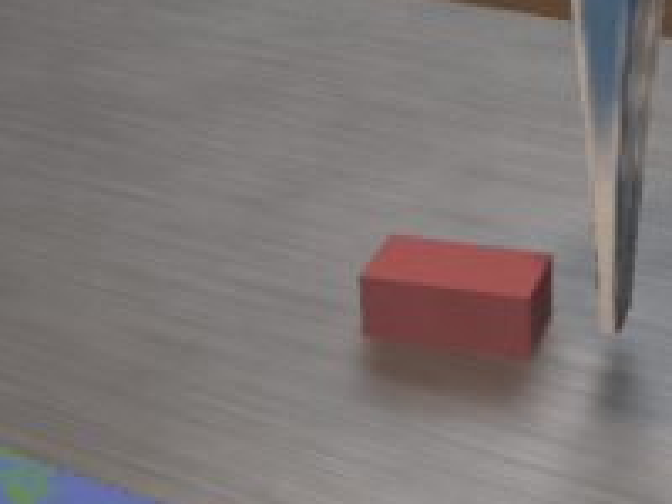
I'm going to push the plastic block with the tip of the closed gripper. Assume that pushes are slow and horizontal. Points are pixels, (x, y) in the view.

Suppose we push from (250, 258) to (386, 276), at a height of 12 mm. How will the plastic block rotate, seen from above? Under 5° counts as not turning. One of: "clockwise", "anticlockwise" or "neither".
neither

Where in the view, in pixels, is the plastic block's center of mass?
(458, 294)
